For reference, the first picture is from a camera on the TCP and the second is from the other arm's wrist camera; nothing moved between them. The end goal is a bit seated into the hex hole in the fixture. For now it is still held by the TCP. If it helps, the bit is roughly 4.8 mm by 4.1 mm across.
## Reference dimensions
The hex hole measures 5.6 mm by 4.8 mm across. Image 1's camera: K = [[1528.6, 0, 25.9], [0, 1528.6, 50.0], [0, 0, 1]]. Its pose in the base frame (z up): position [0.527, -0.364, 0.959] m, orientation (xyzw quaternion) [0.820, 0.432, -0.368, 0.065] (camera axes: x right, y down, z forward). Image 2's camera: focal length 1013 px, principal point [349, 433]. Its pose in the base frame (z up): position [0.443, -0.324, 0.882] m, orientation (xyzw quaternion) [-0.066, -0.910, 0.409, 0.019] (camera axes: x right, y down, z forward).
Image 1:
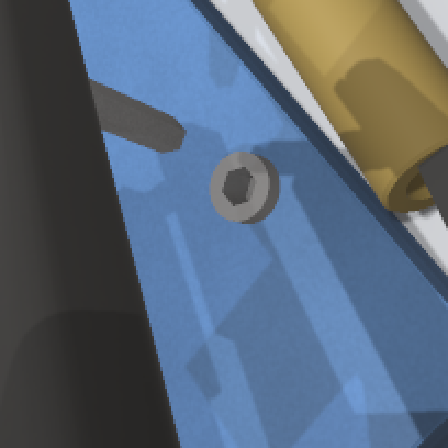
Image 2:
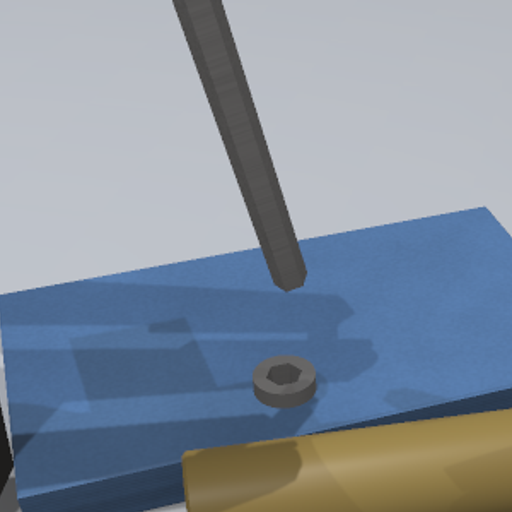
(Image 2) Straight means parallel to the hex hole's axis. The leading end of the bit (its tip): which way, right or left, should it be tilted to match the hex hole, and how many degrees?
Left, 11°

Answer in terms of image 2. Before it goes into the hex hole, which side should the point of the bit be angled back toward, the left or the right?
It should be angled back toward the left.

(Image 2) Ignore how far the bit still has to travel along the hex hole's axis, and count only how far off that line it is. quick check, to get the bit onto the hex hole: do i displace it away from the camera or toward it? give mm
away from the camera, 3.5 mm

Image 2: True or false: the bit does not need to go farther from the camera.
False

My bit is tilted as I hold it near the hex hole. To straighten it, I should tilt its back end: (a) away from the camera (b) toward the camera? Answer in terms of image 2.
a

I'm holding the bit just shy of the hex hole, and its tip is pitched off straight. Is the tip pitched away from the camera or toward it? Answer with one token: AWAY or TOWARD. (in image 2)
AWAY
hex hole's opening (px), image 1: [238, 186]
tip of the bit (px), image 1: [169, 135]
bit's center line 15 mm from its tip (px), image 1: [126, 117]
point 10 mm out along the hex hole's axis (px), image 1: [195, 174]
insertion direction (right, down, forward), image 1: [0.66, 0.21, 0.72]
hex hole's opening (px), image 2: [284, 374]
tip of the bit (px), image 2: [291, 280]
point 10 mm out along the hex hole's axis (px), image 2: [279, 319]
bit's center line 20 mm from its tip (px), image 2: [253, 166]
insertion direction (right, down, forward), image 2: [0.02, 0.75, 0.67]
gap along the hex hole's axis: 18.7 mm
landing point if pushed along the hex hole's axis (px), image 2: [298, 387]
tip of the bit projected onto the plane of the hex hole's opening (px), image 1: [252, 159]
